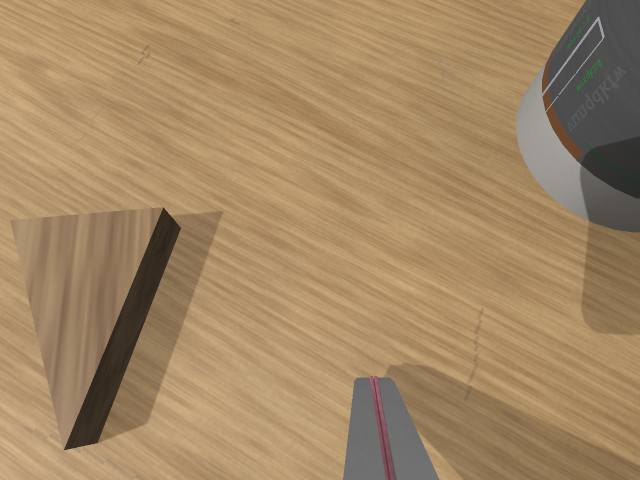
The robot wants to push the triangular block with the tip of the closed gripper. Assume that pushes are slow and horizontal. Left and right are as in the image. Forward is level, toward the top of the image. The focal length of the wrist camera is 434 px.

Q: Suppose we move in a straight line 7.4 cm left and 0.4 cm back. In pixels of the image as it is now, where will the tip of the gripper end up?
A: (4, 404)

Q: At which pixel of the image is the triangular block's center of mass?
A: (95, 290)

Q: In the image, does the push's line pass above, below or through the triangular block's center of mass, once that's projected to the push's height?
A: Below it

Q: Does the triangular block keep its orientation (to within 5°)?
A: No.
